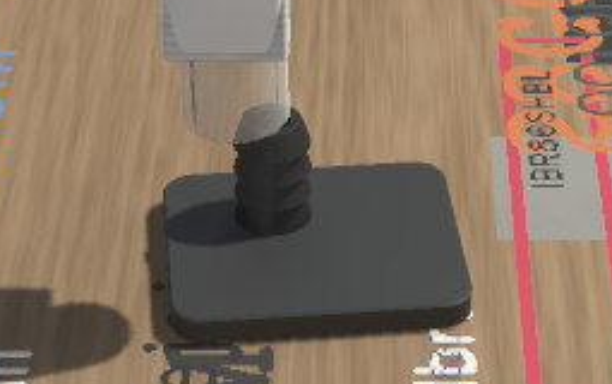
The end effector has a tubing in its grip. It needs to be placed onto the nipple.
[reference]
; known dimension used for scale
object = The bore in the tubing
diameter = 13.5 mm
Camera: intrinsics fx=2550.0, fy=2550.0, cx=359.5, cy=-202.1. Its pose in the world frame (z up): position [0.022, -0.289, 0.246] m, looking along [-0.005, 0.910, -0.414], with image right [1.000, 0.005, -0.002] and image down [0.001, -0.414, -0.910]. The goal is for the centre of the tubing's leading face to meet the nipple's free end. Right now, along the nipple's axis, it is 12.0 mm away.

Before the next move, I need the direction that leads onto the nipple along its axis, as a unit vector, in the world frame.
[0.00, 0.00, -1.00]
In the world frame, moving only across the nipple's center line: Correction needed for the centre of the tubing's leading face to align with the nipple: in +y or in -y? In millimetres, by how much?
+y, 18.4 mm
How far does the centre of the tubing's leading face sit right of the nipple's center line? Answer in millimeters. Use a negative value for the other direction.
-5.7
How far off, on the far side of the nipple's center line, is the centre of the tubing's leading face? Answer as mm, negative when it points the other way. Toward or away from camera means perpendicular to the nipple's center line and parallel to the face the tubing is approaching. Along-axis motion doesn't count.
-18.1
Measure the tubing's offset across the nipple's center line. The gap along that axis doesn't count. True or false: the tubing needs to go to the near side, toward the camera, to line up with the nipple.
False
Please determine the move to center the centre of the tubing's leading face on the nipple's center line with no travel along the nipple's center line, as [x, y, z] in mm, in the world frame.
[4.7, 18.4, 0.0]
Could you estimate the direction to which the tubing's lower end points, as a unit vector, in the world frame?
[0.02, 0.00, -1.00]
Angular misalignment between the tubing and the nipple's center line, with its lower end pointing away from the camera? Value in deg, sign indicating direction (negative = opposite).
0
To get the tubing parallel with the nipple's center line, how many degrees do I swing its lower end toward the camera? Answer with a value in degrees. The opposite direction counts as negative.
0
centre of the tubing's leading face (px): (236, 116)
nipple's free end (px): (271, 119)
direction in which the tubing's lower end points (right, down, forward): [0.02, 0.91, 0.41]
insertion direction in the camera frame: [0.00, 0.91, 0.41]
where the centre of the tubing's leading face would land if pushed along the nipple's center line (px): (237, 180)
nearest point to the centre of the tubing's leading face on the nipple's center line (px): (270, 56)
